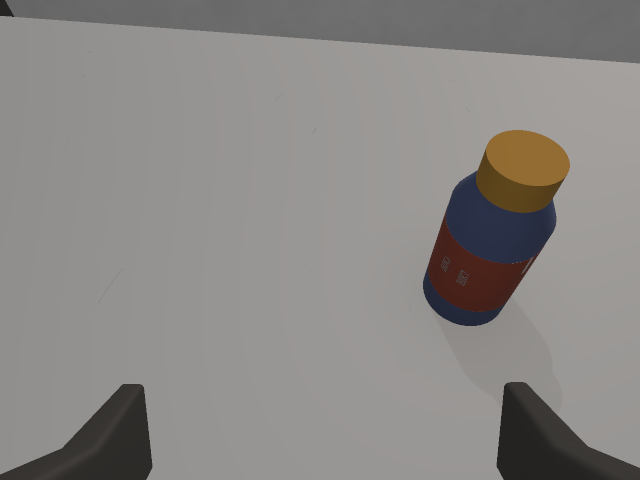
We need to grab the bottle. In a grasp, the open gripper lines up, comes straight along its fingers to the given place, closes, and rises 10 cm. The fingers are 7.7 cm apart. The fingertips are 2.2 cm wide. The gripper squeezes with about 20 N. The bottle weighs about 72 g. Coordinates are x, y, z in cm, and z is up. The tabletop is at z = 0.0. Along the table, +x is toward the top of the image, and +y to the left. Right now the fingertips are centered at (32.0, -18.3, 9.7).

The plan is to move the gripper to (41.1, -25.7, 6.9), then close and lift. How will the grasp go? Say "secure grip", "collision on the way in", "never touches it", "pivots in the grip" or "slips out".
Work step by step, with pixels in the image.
Open fingertips: (414, 199) and (615, 198)
Their height above the table: 6.9 cm
Way in: clear.
The fingers overlap it by 2.4 cm from their tips.
Width at the pads: 3.9 cm
Once gripped, the pads press on it about 15° from head-on.
Weight: about 72 g
Center of mass: (485, 242)
The pads can hold that.
Answer: secure grip
